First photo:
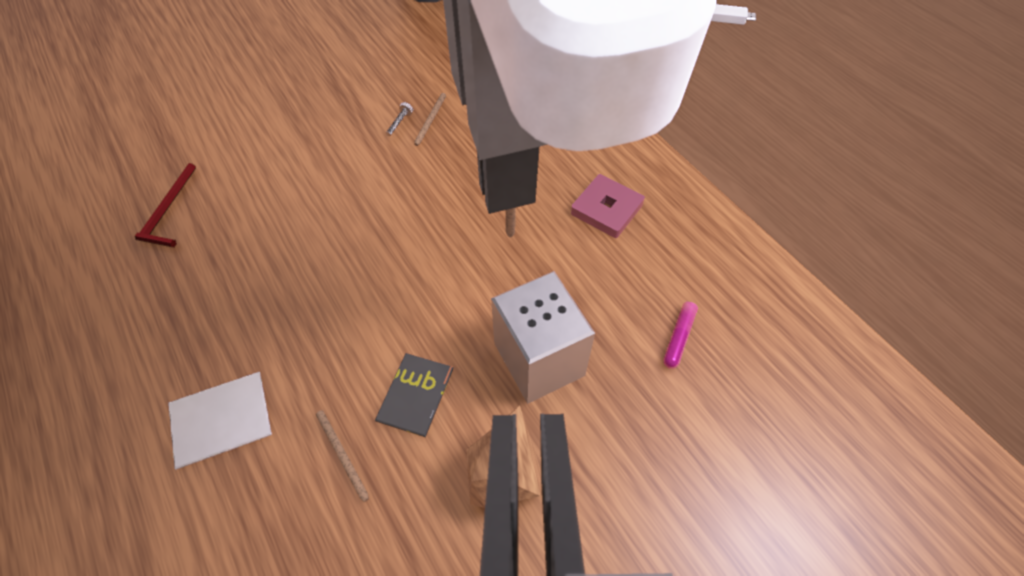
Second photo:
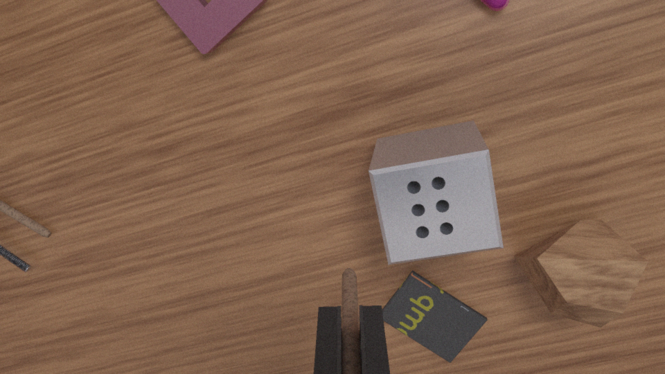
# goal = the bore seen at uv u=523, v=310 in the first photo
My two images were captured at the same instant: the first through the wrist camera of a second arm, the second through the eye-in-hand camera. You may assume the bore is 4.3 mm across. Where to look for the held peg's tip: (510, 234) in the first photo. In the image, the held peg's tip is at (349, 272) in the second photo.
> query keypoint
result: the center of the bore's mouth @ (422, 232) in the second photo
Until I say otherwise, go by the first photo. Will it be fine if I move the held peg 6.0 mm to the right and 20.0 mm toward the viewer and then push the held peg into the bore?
Not yet. Tilt the held peg's rear end 7 degrees away from the viewer, pivoting on its leading end. Then make that move, and push it straight in.
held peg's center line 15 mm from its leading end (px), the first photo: (510, 216)
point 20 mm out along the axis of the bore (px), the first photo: (524, 286)
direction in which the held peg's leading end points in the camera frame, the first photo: [-0.01, 0.43, 0.90]
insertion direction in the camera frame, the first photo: [0.01, 0.54, 0.84]
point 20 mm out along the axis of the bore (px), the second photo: (423, 258)
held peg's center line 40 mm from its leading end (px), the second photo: (351, 358)
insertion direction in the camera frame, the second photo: [0.13, -0.30, 0.94]
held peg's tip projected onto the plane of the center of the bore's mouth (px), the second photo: (358, 231)
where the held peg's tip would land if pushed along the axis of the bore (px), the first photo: (511, 273)
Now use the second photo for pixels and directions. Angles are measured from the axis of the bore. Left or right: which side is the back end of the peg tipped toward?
Right
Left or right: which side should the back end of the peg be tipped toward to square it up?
Left
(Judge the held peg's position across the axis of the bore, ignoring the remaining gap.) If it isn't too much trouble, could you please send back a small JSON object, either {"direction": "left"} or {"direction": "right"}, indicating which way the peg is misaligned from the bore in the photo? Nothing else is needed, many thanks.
{"direction": "left"}
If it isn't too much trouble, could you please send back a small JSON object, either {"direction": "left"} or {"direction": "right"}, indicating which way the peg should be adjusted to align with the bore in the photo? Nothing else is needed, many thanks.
{"direction": "right"}
